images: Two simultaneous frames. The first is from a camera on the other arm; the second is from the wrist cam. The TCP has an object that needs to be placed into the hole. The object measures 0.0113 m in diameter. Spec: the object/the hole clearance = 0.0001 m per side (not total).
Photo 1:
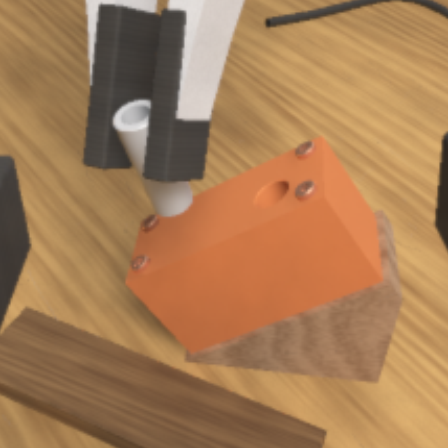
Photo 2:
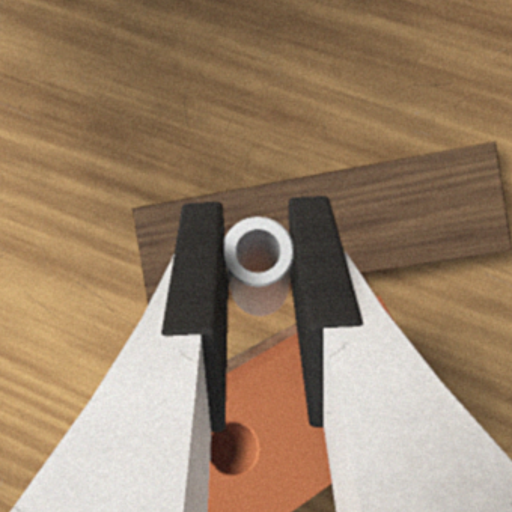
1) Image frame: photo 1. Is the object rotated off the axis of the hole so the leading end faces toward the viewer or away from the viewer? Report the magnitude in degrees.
Away, 16°
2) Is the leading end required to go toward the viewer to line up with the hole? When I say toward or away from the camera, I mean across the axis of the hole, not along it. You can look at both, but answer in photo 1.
No
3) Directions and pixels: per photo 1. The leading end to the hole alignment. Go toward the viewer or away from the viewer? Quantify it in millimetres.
Away, 20.5 mm
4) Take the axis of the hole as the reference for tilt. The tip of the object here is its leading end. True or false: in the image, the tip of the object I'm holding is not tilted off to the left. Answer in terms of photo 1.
False
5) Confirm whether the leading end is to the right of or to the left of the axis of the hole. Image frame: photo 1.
Left
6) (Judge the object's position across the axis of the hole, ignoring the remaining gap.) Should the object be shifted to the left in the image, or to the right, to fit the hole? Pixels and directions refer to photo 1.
It should be shifted to the right.
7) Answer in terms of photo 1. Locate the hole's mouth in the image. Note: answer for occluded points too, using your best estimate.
[271, 193]
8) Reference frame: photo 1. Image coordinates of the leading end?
[172, 200]
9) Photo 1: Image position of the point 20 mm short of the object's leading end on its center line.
[148, 146]
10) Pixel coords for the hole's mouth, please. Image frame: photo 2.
[233, 448]
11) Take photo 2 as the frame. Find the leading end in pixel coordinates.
[259, 288]
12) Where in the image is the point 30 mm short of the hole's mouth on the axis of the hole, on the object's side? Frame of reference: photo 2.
[282, 448]
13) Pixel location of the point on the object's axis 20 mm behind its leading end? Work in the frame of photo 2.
[258, 265]
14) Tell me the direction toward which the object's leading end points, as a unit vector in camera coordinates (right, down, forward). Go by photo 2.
[0.03, 0.23, 0.97]
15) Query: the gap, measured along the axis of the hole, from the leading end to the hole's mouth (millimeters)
28.8 mm
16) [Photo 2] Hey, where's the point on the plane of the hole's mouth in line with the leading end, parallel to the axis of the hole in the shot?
[218, 313]
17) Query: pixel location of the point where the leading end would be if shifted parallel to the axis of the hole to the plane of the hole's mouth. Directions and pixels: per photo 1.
[230, 271]
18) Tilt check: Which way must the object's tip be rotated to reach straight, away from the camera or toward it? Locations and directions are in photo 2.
The tip must be rotated 20° toward the camera.
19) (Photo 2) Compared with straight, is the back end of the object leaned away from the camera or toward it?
Toward the camera
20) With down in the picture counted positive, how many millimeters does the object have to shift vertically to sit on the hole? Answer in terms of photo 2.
30.6 mm
